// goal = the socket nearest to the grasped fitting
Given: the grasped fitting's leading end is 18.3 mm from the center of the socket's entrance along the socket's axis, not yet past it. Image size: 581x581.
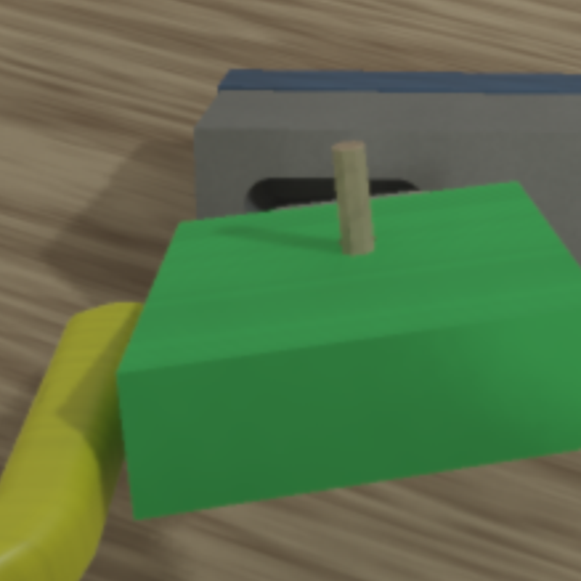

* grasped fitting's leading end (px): (352, 217)
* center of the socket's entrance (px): (334, 205)
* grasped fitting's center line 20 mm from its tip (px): (360, 284)
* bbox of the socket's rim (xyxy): [245, 177, 423, 232]
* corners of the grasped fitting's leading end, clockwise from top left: (263, 209), (436, 188), (439, 226), (267, 247)
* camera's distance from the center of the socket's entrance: 13.5 cm
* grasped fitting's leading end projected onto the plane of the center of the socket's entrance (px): (364, 158)
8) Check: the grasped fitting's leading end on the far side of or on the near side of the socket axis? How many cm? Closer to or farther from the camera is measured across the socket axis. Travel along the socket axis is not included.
near side, 0.68 cm
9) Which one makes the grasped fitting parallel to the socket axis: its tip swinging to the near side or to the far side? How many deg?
near side, 8 deg
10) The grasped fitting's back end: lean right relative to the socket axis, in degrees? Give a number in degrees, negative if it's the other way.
+5
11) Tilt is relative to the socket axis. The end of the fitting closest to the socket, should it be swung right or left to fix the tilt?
It should be swung right.
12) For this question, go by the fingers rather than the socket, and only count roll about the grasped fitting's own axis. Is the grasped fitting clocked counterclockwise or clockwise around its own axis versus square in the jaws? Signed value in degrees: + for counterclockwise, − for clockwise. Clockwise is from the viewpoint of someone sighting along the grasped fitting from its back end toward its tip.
+3
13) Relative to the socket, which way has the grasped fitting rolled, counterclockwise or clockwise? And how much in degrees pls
counterclockwise, 5 deg
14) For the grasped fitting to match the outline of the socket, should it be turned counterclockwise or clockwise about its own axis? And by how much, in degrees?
clockwise, 5 deg
